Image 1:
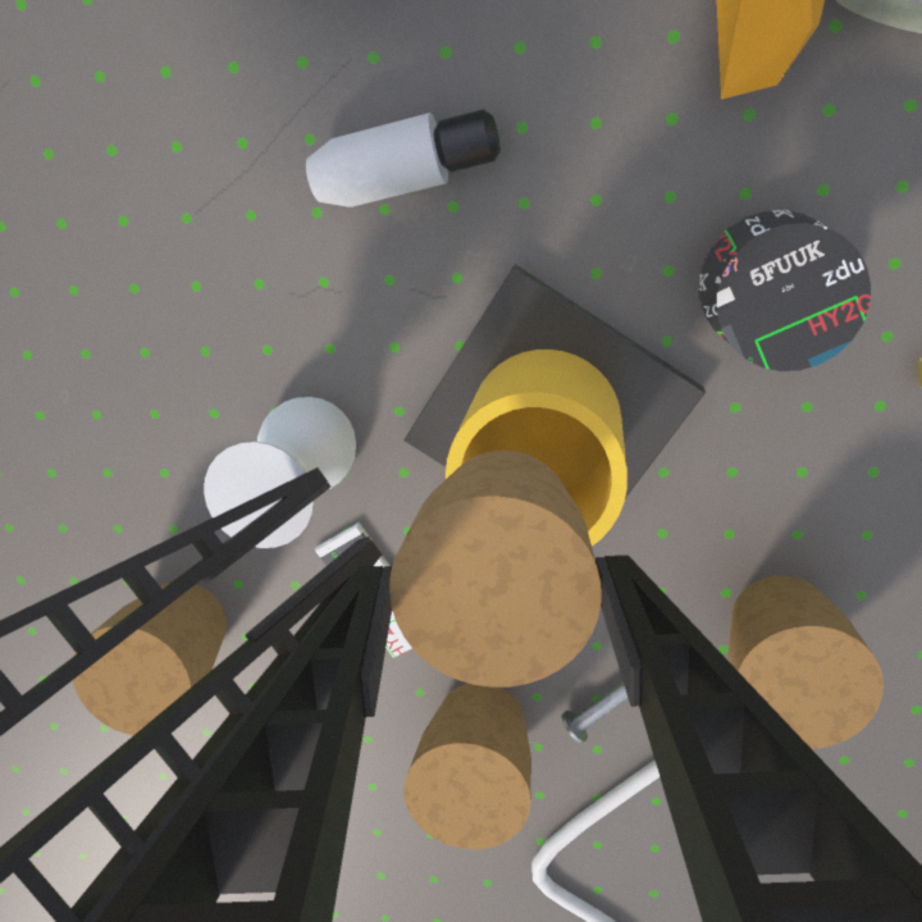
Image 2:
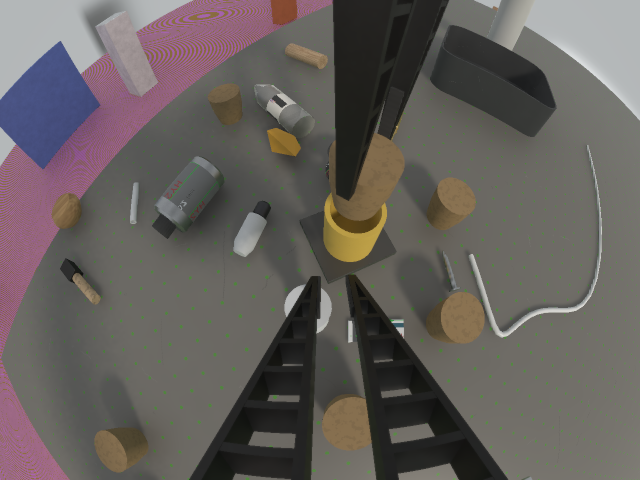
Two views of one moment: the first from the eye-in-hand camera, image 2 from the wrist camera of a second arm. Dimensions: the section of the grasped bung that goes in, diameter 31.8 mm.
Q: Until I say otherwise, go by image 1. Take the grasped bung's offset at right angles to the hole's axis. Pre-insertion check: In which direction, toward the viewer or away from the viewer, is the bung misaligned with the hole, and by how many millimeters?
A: Away from the viewer, 1.3 mm

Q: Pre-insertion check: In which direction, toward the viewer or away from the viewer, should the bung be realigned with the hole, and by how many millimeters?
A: Toward the viewer, 1.3 mm

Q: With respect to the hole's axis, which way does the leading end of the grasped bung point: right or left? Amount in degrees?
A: 2.6 deg left

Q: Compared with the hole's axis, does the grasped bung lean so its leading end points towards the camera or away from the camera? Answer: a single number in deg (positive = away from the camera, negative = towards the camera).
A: +0.7

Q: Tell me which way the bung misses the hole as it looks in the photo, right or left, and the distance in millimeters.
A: Left, 4.8 millimeters

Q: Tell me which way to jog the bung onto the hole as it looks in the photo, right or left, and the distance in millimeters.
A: Right, 4.8 millimeters
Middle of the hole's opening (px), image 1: [535, 480]
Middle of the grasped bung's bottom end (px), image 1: [504, 512]
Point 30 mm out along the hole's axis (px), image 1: [525, 536]
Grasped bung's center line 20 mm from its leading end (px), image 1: [499, 555]
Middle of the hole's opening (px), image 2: [356, 209]
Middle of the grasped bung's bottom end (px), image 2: [356, 200]
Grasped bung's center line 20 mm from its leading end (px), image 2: [362, 177]
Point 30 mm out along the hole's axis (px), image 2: [363, 180]
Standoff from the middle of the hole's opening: 17.8 mm
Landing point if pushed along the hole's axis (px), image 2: [352, 215]
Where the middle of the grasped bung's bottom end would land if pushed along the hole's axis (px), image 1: [511, 481]

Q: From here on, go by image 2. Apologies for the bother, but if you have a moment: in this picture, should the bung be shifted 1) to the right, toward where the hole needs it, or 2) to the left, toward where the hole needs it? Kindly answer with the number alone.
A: 1

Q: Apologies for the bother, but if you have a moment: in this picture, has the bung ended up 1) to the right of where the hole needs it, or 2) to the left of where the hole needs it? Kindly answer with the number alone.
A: 2
